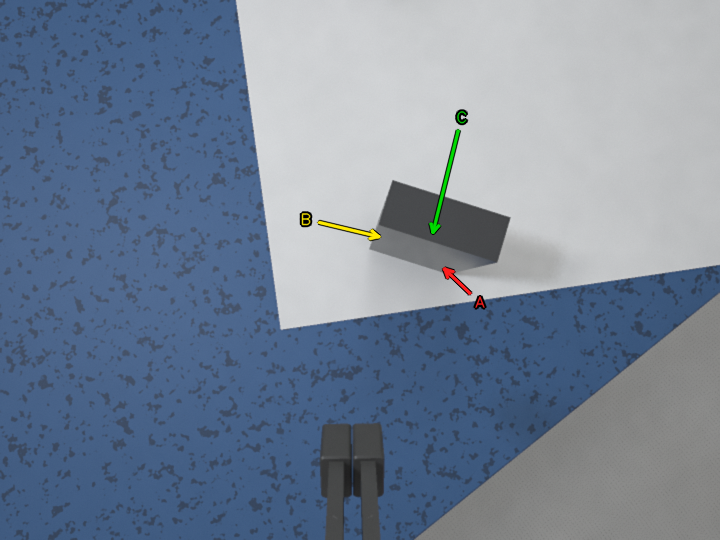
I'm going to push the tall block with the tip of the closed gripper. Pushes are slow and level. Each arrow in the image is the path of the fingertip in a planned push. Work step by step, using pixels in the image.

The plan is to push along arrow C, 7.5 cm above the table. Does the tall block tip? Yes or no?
Center of mass: (425, 236)
Path: (458, 130) to (433, 232)
The push is 7.5 cm up, and the edge of the base is 1.1 cm past the center of mass.
Tipping takes table friction over about 0.1, and most tables have more.
Answer: Yes
